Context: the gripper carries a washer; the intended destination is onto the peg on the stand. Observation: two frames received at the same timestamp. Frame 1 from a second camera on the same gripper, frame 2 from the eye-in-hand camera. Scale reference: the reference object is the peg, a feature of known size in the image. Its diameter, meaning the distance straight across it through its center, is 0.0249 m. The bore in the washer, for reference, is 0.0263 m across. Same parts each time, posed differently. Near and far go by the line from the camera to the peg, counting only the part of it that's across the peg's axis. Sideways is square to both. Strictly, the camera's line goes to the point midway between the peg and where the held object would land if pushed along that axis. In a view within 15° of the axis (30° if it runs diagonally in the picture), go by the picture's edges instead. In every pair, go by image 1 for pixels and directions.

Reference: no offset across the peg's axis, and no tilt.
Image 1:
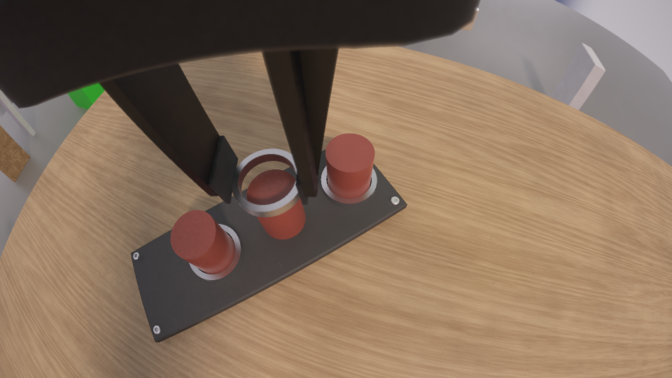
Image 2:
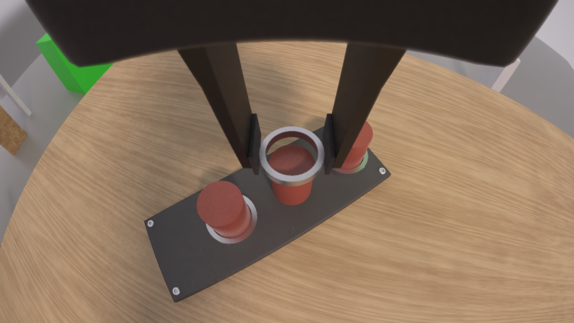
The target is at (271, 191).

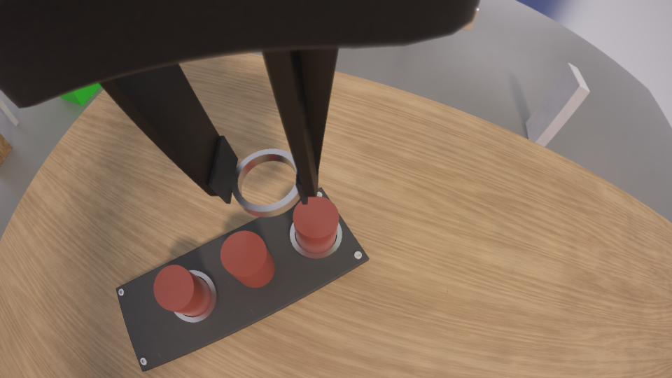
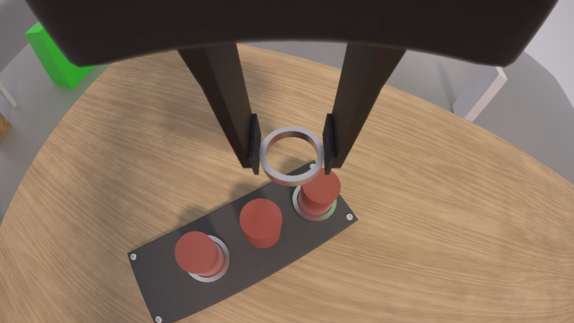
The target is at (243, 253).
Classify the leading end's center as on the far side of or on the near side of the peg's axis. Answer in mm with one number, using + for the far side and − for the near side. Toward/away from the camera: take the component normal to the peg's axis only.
12
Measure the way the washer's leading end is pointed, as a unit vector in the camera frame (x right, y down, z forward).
[0.00, 0.51, 0.86]

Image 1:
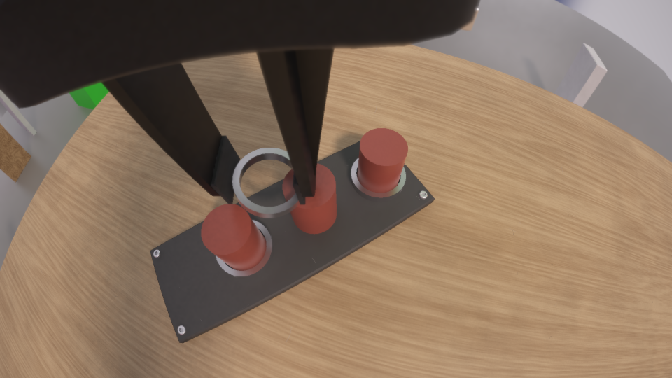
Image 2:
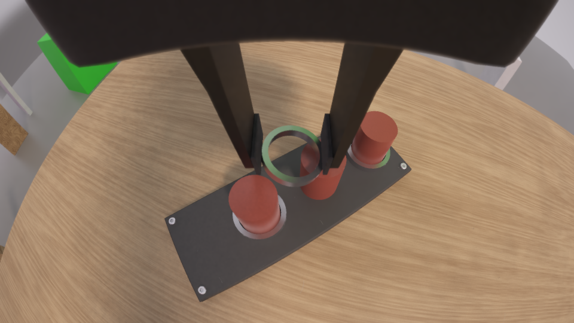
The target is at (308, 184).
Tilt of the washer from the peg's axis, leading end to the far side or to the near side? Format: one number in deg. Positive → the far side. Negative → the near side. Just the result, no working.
8
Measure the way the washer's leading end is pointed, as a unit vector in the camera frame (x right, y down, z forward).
[-0.21, 0.44, 0.87]

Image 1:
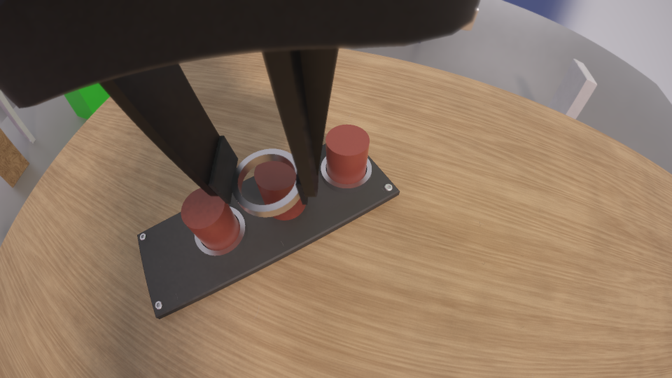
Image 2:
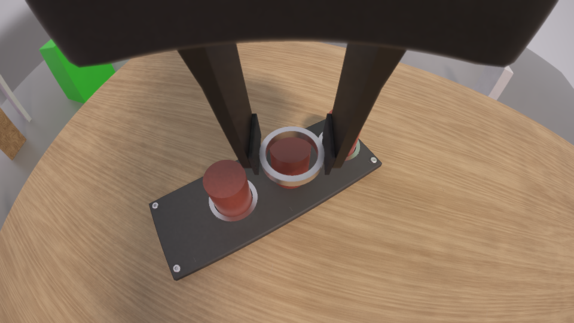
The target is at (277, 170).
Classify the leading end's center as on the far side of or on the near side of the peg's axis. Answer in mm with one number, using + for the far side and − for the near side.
-16
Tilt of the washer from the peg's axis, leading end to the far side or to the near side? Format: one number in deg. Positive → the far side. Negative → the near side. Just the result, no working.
4
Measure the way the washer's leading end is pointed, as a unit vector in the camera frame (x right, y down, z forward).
[0.00, 0.51, 0.86]

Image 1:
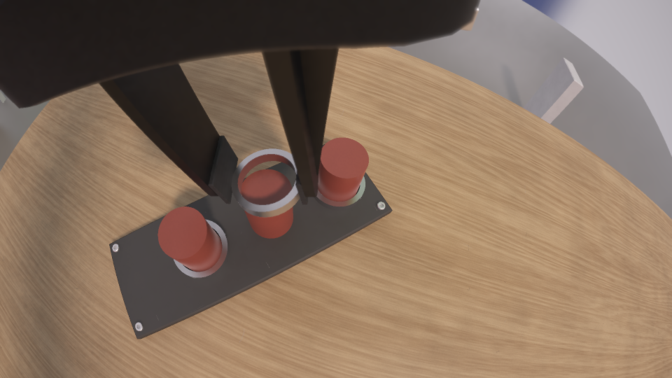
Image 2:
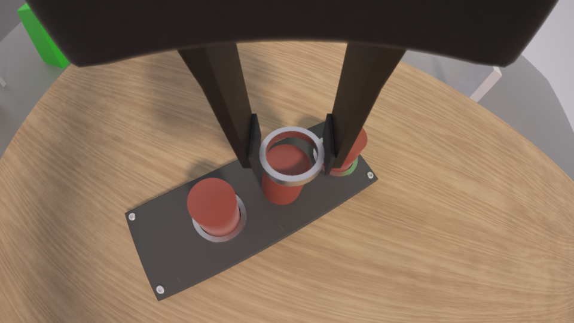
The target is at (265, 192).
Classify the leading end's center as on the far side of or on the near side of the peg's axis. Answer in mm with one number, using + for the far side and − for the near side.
1
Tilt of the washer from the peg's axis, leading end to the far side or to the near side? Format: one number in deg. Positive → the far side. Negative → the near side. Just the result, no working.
-5
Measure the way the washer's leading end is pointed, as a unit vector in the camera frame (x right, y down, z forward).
[0.00, 0.51, 0.86]
